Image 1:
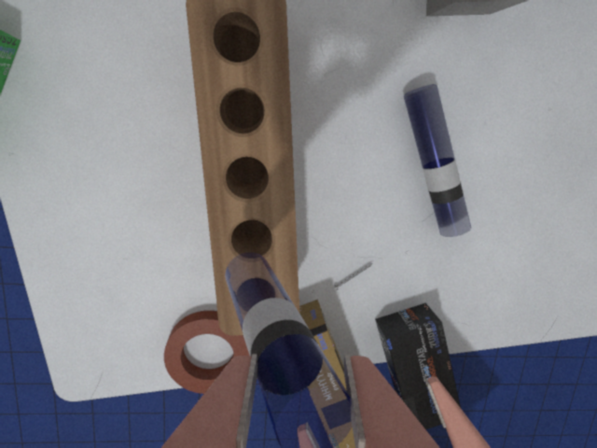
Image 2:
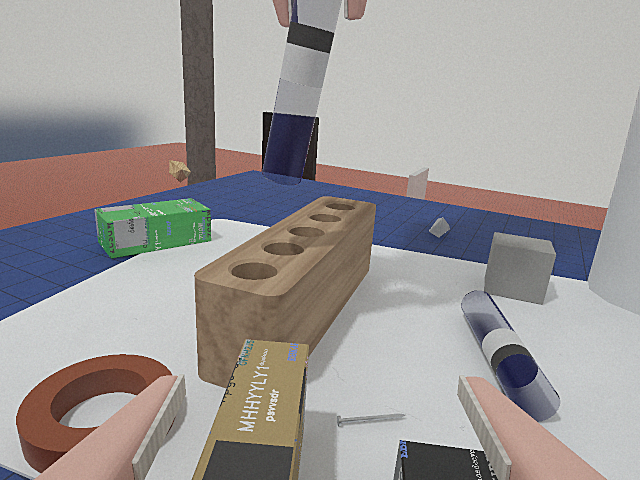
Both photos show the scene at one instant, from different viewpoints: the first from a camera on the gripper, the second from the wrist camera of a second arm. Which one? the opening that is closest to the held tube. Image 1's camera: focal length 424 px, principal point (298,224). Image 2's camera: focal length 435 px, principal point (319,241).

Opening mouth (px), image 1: (251,240)
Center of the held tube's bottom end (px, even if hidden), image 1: (247,272)
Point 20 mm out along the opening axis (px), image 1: (251,254)
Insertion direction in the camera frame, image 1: [-0.10, -0.28, 0.95]
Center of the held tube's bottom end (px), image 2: (281,178)
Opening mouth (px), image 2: (284,246)
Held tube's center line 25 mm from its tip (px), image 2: (292,126)
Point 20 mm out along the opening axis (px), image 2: (285,208)
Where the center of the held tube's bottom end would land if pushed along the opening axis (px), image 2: (278,247)
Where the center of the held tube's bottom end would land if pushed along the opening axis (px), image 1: (248,245)

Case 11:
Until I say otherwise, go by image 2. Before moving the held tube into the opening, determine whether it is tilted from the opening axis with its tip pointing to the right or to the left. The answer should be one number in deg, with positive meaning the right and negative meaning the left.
-9.4

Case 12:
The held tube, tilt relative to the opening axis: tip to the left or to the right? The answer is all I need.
Left

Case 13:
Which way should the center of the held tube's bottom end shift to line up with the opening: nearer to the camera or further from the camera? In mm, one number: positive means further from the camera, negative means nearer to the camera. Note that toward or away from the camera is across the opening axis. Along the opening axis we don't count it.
1.5

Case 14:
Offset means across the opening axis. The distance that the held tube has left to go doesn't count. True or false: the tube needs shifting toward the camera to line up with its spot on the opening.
False

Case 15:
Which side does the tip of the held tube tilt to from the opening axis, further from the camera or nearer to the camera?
Further

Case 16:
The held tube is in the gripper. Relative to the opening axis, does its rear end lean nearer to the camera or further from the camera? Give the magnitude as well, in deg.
Nearer, 5.0°

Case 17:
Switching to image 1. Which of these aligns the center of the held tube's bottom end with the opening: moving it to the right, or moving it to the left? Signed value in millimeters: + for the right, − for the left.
1.5

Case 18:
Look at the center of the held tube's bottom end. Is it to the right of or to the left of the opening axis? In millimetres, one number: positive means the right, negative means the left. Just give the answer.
-1.5
